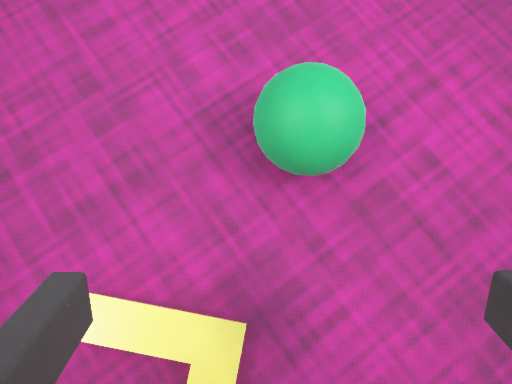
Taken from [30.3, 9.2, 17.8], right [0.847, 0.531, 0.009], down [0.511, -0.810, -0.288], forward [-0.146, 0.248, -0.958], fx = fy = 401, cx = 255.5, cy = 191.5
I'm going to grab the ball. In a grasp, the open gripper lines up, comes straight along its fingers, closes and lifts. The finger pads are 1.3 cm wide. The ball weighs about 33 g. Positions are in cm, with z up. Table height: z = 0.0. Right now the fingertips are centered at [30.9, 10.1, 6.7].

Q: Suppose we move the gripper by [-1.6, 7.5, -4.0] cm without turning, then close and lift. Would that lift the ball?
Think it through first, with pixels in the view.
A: Open fingertips: [211, 120] and [467, 119]
Their height above the table: 2.8 cm
Way in: clear.
The fingers overlap it by 1.9 cm from their tips.
Width at the pads: 4.5 cm
Once gripped, the pads press on it about 15° from head-on.
Weight: about 33 g
Center of mass: [308, 120]
The pads can hold that.
Answer: Yes.

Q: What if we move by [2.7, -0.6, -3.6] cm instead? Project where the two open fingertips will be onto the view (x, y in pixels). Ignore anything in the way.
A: [183, 359] and [494, 357]

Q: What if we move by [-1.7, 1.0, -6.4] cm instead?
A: [131, 260] and [375, 259]

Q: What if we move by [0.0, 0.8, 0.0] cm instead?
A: [109, 271] and [498, 270]

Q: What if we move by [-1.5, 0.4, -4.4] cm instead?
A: [111, 272] and [390, 270]
